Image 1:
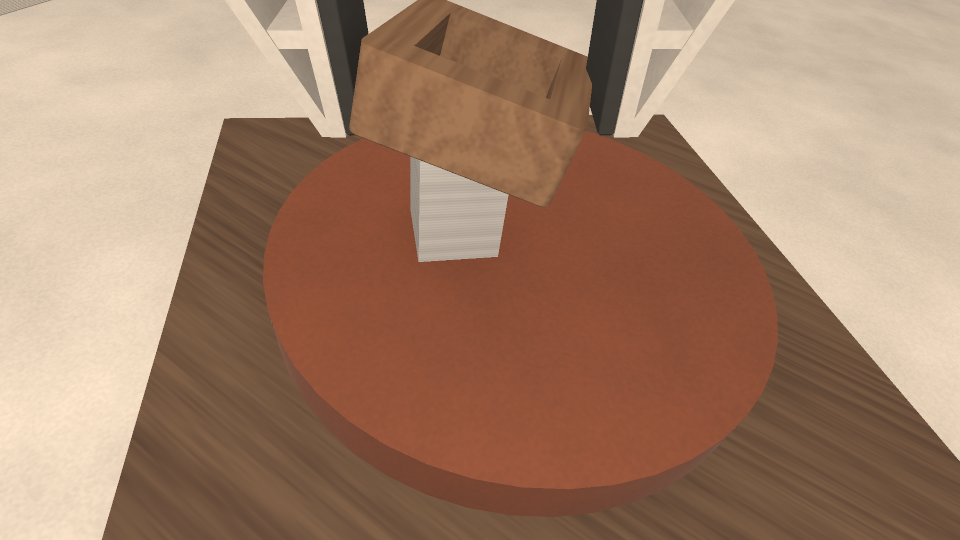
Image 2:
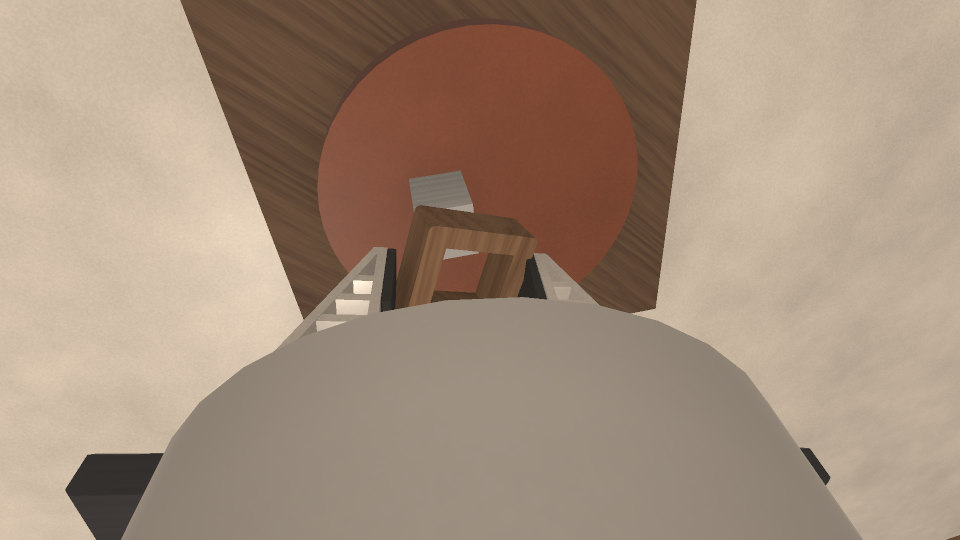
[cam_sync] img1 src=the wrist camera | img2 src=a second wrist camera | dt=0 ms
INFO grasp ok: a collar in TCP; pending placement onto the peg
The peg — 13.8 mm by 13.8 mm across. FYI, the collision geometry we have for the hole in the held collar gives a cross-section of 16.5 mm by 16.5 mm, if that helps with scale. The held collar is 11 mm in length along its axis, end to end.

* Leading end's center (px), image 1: (471,128)
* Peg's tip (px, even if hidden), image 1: (460,135)
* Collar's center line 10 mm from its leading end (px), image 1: (493,59)
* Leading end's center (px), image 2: (454,261)
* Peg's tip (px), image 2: (447,234)
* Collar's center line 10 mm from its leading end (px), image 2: (469,282)
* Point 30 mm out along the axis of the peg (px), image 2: (467,311)
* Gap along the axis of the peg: 4.2 mm
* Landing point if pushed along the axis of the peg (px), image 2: (451,252)
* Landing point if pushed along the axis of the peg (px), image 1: (468,154)
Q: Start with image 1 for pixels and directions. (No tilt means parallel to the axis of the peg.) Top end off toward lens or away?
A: away
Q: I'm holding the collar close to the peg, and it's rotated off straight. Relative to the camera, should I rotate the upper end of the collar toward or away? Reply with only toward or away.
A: toward
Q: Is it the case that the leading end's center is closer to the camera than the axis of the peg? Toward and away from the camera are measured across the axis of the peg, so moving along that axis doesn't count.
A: Yes
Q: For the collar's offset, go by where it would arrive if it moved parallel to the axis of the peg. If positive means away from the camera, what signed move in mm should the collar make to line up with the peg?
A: +5.1 mm
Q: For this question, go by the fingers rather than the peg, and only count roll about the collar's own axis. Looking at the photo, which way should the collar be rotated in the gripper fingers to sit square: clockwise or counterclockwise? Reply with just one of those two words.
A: counterclockwise
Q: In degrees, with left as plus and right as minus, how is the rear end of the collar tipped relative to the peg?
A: -11°
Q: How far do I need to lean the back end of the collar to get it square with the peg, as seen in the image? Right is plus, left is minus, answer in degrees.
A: -11°
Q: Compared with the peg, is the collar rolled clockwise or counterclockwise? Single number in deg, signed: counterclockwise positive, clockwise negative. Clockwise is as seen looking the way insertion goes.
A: -24
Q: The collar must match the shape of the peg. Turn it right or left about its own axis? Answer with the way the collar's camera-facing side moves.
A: Right
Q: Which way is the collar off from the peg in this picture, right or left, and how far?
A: Right, 1.5 mm
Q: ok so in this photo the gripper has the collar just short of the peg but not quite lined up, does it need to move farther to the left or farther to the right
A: farther to the left
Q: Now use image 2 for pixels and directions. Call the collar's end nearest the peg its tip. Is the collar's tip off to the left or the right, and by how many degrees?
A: The left, 12°
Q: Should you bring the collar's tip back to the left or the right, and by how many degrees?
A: The right, 12°
